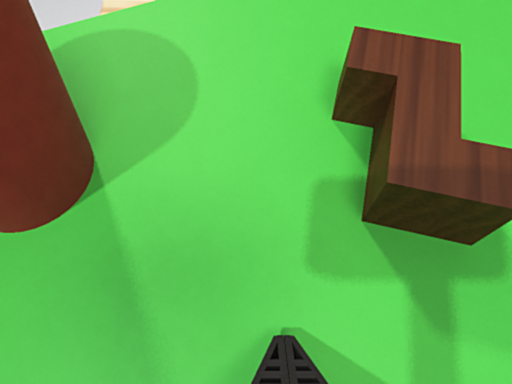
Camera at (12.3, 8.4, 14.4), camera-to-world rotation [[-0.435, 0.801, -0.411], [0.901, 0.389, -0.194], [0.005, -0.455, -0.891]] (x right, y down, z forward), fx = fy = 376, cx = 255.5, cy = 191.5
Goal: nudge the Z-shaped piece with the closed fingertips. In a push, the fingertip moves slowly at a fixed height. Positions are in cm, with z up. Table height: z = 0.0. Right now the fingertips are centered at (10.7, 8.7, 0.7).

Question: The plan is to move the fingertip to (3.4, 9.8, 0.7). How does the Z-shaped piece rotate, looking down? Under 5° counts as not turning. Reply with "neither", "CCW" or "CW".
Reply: neither
